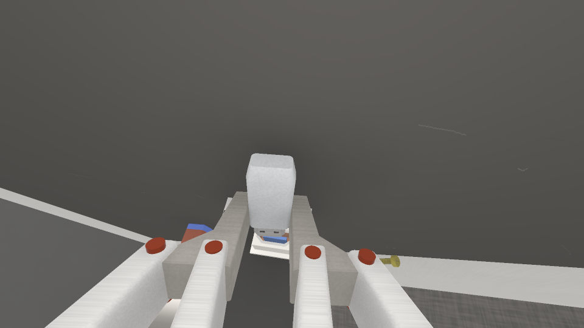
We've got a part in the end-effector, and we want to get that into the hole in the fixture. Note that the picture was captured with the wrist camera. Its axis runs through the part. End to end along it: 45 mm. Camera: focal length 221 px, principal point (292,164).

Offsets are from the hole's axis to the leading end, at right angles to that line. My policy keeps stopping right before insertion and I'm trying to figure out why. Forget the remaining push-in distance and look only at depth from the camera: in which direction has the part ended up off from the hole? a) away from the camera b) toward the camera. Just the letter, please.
a
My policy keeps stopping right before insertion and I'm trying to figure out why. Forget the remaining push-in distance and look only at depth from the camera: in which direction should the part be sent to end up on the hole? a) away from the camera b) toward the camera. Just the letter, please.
b
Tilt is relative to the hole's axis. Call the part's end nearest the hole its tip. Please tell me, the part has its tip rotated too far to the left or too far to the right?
Too far to the left.
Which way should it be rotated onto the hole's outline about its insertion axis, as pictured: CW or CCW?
CW
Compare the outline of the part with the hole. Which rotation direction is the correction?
Clockwise
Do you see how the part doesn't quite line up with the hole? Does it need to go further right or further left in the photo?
It needs to go further right.
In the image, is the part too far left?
Yes
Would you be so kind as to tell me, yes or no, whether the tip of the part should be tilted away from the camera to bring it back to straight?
Yes
